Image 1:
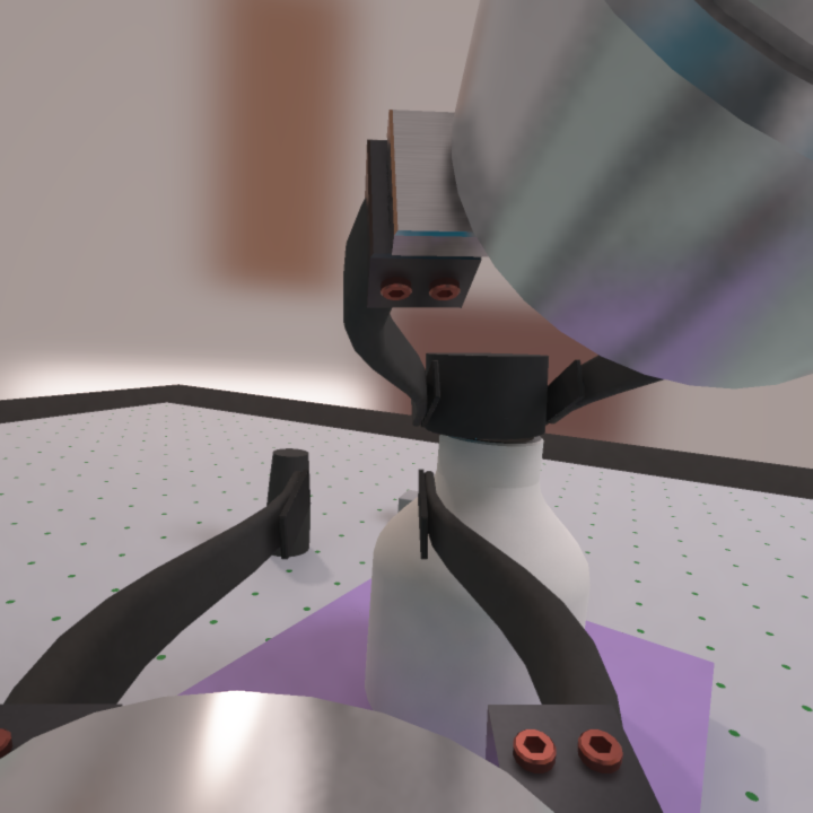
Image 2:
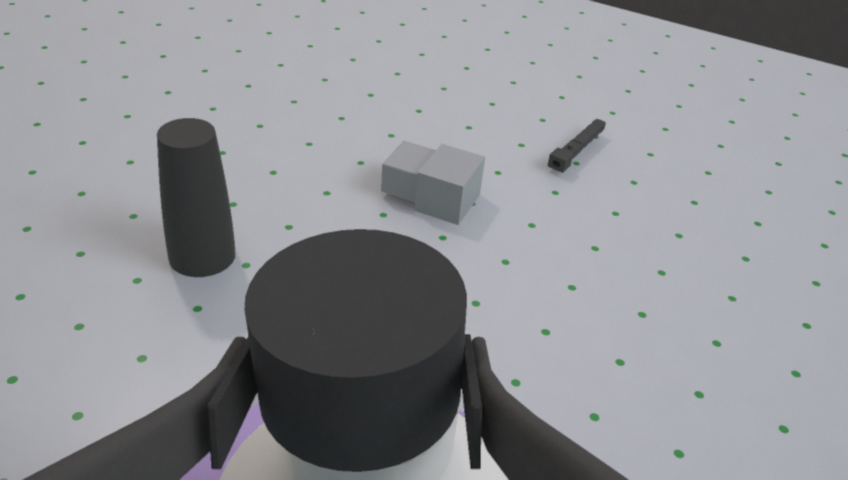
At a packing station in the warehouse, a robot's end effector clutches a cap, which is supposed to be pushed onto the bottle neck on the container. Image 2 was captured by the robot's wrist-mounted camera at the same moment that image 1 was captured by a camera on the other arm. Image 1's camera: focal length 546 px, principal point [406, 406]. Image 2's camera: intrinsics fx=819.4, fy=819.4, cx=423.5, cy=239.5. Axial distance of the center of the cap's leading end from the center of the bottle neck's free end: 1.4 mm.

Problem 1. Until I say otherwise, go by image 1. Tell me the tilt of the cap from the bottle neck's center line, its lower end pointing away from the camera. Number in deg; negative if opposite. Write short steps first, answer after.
If it were straight, the cap would be seen about 80° from end-on
It's seen about 81° from end-on
Its top leans 81 - 80 = 1° away from the camera, so its lower end points towards the camera
Answer: -1
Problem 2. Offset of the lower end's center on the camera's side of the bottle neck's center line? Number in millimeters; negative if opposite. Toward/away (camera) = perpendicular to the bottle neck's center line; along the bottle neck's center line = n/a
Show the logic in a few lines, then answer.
Image 1: lower end at [483, 428], bottle neck at [491, 433]
Image 2: lower end at [360, 389], bottle neck at [374, 393]
Let g be the gap along the axis, d the offset away from image 1's camera, and s the offset to the right in image 1
s ≈ -2.8 mm
In image 1 it looks 1.2 mm out along the axis: 0.98 g + 0.18 d = 1.2
In image 2 it looks 0.8 mm out along the axis: 0.65 g + 0.73 d - 0.21 s = 0.8
Solving: g = 1.4 mm, d = -1.0 mm
Answer: 1.0
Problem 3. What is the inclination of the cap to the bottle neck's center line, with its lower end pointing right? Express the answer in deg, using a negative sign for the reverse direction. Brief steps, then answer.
Lower end at [483, 428]
20 mm back along its center line: [485, 375]
If it were straight, that would be at [488, 375]
The difference has a component of 3.2 px left
At about 2.76 px/mm, that's 3.2 / 2.76 = 1.2 mm
Its top leans asin(1.2 / 20) = 3° that way, so its lower end points right
Answer: 3
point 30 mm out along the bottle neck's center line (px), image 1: [499, 352]
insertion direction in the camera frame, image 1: [-0.07, 0.99, 0.14]
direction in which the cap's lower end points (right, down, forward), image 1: [-0.02, 0.99, 0.12]
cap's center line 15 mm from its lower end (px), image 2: [358, 340]
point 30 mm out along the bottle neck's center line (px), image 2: [379, 294]
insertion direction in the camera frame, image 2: [-0.07, 0.77, 0.63]
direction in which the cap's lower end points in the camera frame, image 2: [-0.02, 0.79, 0.61]
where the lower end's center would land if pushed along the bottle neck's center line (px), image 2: [360, 393]
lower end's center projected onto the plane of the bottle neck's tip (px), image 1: [483, 432]
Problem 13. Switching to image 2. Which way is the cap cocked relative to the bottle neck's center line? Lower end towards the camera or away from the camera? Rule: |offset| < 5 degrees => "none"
none
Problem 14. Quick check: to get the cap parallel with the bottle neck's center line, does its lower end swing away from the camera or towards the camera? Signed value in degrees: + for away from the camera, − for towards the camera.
2
